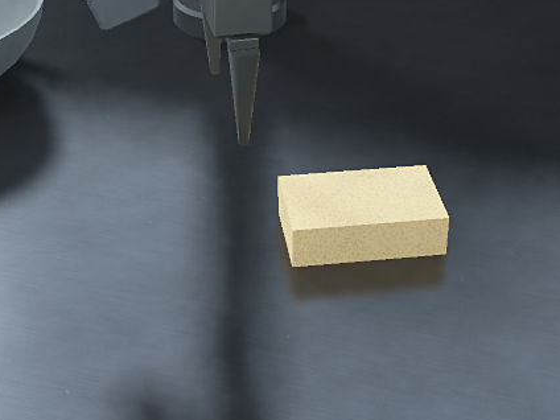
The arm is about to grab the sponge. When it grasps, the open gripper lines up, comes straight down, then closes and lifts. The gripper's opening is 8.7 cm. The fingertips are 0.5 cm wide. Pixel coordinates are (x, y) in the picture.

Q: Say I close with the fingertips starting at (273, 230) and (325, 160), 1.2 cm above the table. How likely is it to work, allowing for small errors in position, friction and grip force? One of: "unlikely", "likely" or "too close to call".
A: unlikely
